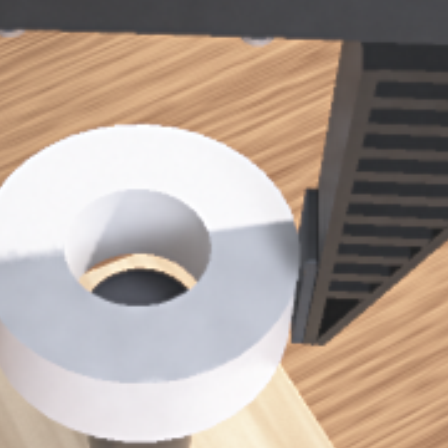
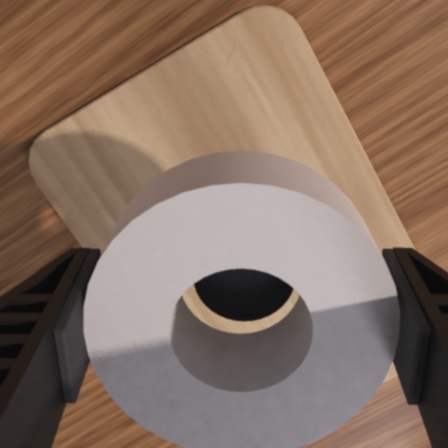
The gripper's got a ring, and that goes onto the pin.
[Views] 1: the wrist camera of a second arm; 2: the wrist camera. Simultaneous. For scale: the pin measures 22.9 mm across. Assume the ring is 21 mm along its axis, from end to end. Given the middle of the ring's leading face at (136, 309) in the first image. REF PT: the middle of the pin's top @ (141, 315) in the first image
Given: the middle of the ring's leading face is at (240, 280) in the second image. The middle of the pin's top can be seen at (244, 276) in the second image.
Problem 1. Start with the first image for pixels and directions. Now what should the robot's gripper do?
It's lined up and straight, so guide it straight on.
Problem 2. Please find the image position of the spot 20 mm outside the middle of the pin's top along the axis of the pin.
(141, 255)
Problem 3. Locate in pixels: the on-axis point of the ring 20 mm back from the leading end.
(137, 248)
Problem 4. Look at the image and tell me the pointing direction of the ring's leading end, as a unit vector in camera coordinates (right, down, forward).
[0.06, 0.59, 0.81]
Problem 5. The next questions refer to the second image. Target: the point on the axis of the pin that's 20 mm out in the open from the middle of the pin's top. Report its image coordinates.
(244, 325)
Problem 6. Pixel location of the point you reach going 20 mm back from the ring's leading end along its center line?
(240, 330)
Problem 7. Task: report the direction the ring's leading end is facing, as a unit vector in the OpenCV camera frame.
[0.01, -0.36, 0.93]
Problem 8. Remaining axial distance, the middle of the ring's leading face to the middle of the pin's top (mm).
2 mm
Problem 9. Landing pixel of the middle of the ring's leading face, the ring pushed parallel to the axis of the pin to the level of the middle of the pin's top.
(240, 276)
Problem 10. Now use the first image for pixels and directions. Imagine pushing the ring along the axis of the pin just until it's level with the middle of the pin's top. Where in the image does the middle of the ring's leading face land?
(136, 314)
